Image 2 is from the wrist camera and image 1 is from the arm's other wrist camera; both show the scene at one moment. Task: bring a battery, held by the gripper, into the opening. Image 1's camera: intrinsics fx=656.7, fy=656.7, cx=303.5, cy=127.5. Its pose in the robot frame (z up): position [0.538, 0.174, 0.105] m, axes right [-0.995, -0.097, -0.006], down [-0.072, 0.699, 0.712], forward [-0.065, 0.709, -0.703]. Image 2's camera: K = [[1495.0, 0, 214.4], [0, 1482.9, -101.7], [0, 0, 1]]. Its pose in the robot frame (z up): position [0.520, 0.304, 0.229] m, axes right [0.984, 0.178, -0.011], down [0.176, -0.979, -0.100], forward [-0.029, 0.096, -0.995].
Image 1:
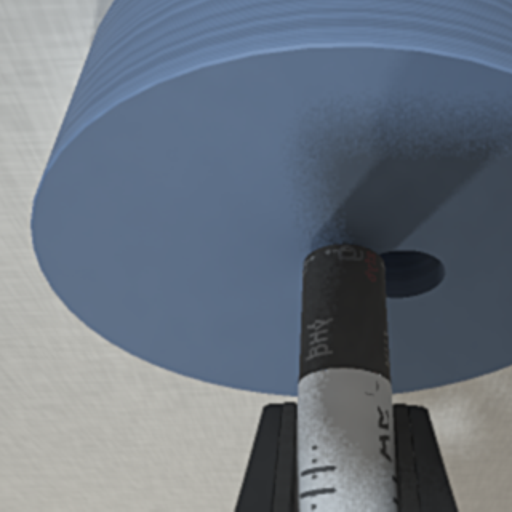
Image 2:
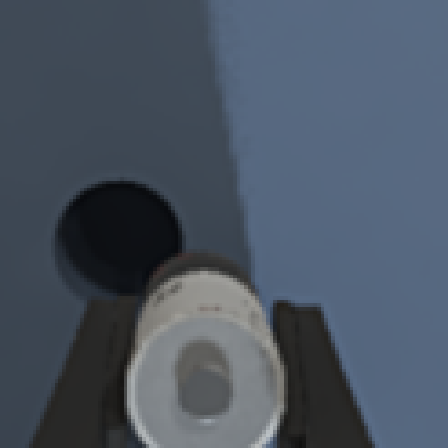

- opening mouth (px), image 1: (400, 275)
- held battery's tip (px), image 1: (343, 264)
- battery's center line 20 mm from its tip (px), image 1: (344, 376)
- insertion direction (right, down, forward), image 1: [0.01, -0.71, 0.70]
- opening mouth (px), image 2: (118, 245)
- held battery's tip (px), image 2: (201, 308)
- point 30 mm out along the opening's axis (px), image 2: (96, 283)
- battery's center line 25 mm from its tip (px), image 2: (203, 343)
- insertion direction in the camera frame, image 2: [0.01, 0.10, 0.99]
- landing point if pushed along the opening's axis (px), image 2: (201, 306)
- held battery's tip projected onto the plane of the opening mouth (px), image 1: (343, 255)
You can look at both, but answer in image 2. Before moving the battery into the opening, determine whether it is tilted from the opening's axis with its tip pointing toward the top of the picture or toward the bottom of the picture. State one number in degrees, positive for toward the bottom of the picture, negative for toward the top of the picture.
1
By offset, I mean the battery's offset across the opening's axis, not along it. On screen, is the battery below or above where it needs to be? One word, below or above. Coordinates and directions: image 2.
below
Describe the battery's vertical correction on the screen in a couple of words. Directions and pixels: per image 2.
Move it up
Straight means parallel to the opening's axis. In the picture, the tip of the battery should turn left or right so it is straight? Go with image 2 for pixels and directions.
right
